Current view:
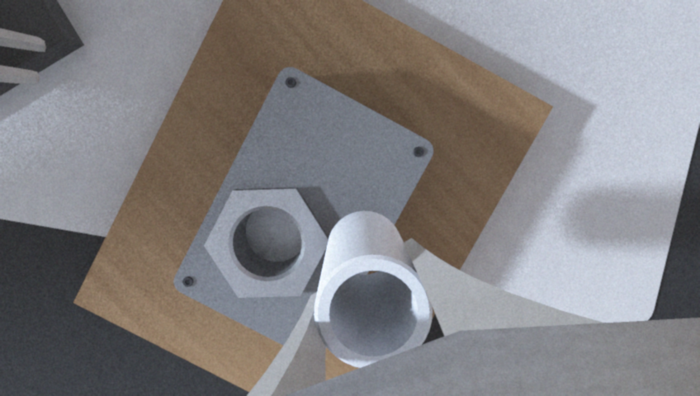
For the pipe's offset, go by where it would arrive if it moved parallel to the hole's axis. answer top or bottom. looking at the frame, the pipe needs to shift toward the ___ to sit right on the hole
bottom

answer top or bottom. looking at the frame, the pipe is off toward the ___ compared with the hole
top

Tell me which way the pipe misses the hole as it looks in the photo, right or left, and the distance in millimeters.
Right, 36.3 millimeters

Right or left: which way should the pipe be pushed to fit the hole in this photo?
It should be pushed to the left.

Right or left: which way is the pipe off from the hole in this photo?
It's off to the right.
